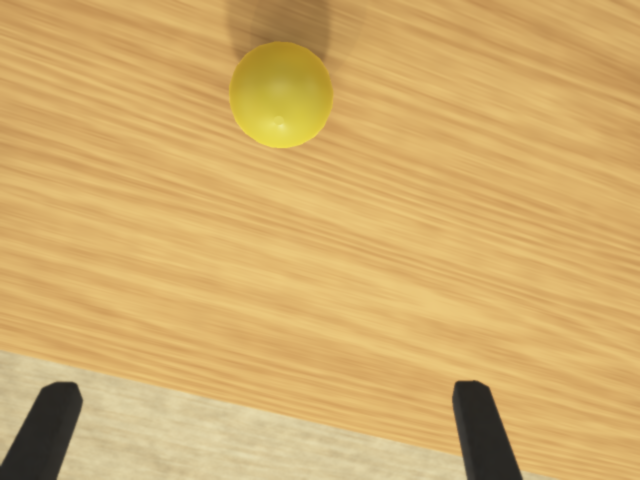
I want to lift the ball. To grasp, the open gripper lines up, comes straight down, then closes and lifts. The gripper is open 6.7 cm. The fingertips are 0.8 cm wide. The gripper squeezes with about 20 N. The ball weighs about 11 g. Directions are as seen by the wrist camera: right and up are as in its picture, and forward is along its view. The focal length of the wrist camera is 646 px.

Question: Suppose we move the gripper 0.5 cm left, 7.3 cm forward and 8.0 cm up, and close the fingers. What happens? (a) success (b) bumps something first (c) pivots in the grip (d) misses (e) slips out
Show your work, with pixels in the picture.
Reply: Open fingertips: (156, 59) and (385, 58)
Their height above the table: 2.2 cm
Way in: clear.
The fingers overlap it by 0.7 cm from their tips.
They meet a corner or a slope.
That's too steep for friction to hold.
Answer: e

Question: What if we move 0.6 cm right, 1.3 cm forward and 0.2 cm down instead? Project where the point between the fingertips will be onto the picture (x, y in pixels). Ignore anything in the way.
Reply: (299, 385)

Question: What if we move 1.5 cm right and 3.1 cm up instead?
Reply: (352, 219)

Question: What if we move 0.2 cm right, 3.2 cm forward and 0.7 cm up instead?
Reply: (284, 328)

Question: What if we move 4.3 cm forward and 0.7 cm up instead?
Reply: (281, 322)

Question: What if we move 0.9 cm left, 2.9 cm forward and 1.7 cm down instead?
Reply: (236, 435)

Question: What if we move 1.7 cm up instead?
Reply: (266, 299)
